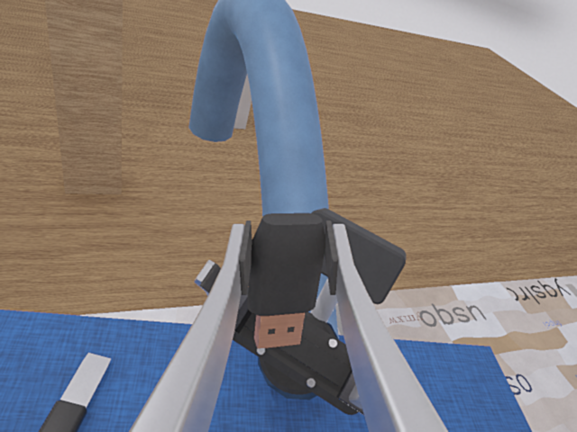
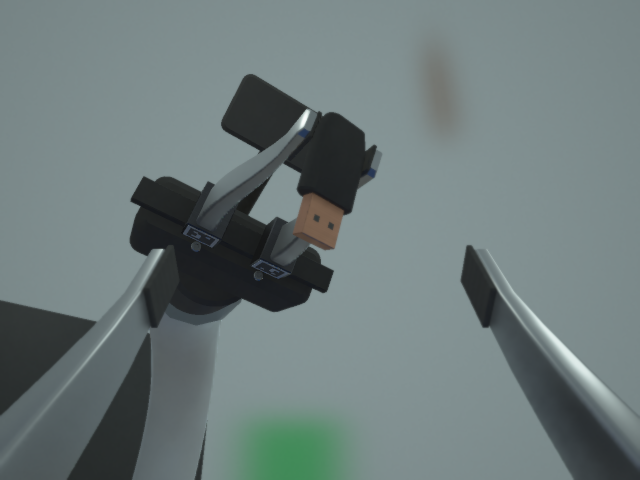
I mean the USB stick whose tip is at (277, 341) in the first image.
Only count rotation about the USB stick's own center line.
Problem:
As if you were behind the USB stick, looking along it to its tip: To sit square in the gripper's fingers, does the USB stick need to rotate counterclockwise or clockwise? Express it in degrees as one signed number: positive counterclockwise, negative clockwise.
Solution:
-16
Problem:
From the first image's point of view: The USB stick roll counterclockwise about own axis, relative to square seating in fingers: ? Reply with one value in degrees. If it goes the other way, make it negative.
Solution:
16
